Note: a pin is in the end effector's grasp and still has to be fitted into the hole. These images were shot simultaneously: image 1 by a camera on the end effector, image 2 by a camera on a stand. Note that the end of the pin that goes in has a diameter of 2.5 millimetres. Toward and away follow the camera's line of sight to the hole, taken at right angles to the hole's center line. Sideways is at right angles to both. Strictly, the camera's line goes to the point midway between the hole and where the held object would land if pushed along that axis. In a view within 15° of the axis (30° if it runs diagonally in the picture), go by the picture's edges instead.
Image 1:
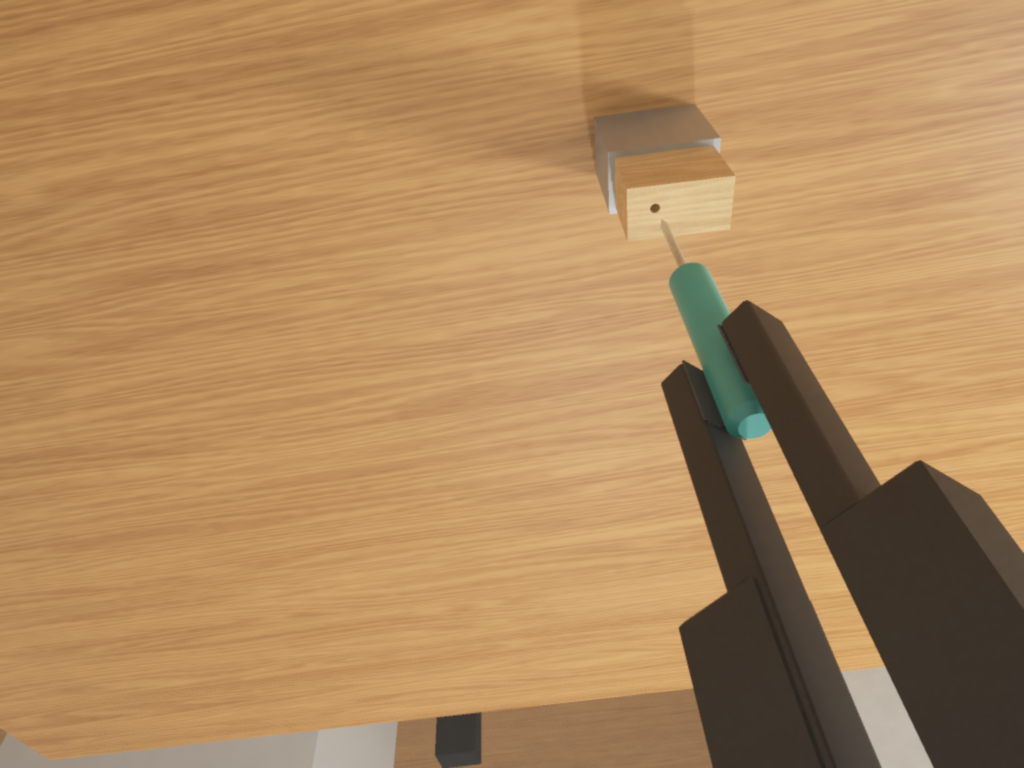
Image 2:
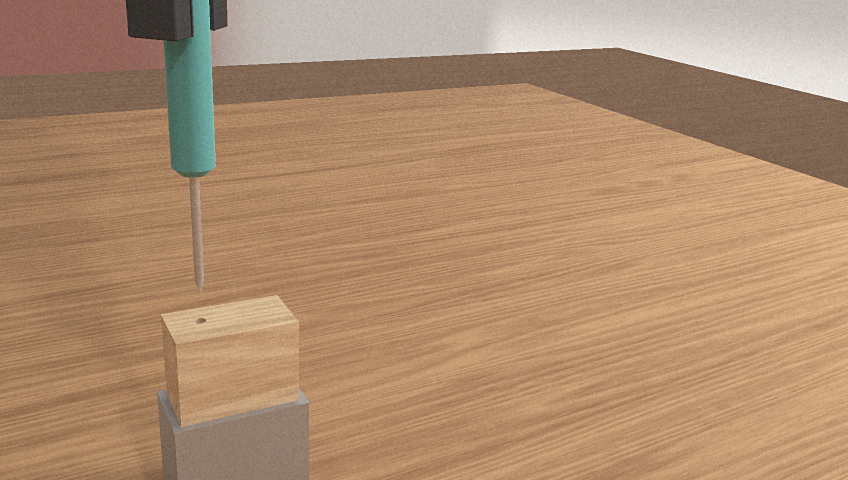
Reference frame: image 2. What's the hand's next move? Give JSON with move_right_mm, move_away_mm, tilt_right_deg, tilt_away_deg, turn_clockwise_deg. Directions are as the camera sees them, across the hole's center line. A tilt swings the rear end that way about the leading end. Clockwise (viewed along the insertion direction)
{"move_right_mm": -0.4, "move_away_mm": -0.1, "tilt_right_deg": 0, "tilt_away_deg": 0, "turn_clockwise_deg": 0}
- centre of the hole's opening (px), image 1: (655, 208)
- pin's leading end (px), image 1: (661, 220)
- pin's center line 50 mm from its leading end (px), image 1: (702, 309)
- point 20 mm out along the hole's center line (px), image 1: (668, 238)
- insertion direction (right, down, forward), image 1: [-0.04, -0.64, 0.77]
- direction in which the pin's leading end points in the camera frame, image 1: [-0.04, -0.64, 0.77]
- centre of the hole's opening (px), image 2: (200, 320)
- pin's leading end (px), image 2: (199, 292)
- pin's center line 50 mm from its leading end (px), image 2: (190, 111)
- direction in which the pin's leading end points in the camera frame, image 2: [-0.05, 0.93, 0.37]
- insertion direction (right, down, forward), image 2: [-0.05, 0.93, 0.37]
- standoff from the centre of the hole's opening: 8.5 mm
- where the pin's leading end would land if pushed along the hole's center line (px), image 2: (201, 320)
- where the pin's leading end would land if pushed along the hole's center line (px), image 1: (656, 208)
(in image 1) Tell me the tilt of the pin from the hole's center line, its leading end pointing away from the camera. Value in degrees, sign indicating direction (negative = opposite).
0
